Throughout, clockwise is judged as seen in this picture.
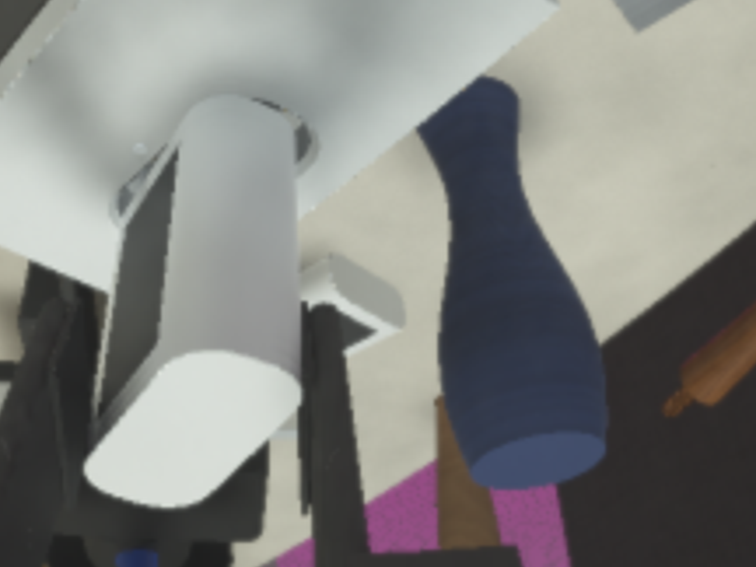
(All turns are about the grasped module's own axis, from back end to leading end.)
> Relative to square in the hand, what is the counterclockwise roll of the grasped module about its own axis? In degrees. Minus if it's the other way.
-28.7
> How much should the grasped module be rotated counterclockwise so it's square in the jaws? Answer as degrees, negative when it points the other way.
28.7
